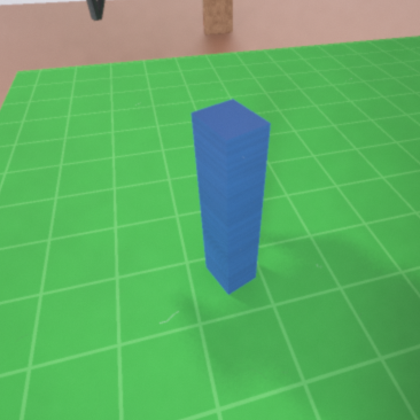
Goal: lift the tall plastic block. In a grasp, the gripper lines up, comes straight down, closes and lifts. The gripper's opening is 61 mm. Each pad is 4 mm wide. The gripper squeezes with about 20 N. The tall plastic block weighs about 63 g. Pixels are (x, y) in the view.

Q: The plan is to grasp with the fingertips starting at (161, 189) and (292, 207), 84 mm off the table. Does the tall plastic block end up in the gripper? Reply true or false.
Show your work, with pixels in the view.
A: Way in: clear.
The fingers overlap it by 31 mm from their tips.
They meet a corner or a slope.
That's too steep for friction to hold.
Answer: false
